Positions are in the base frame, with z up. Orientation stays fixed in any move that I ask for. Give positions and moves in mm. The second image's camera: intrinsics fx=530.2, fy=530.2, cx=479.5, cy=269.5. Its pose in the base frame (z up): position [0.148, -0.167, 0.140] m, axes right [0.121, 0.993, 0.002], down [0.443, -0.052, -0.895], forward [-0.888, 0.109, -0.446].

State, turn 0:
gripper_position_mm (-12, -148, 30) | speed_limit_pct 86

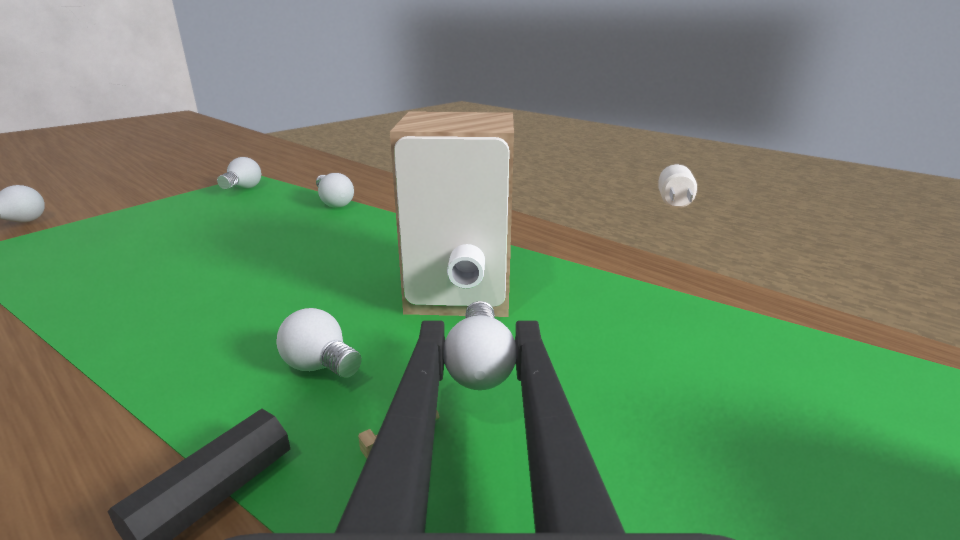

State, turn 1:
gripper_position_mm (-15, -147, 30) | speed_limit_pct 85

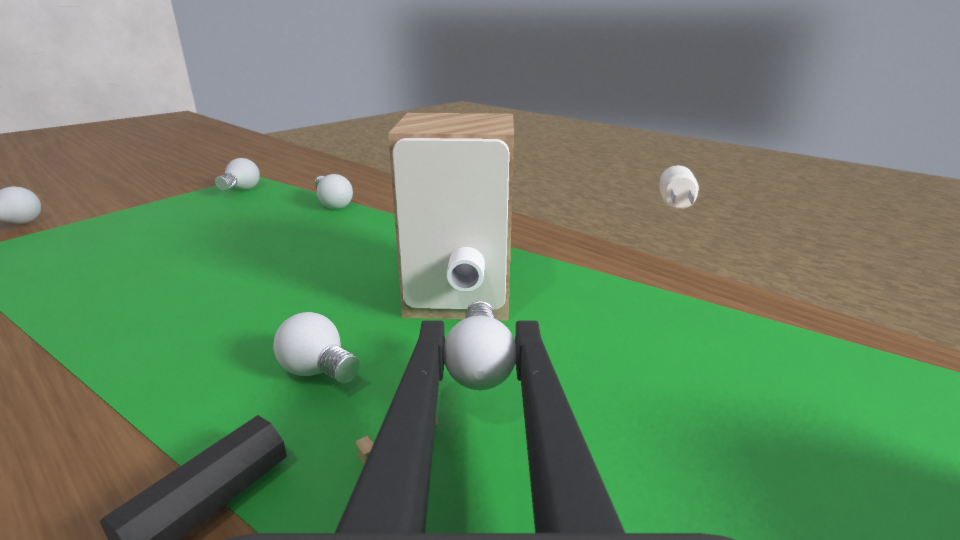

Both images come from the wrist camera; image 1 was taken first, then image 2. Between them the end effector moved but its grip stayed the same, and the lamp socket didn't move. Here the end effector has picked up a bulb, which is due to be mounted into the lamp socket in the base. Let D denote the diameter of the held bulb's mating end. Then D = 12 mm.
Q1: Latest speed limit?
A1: 85%
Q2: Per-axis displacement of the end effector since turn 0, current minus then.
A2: (-3, 1, 0)
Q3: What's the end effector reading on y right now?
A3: -147 mm
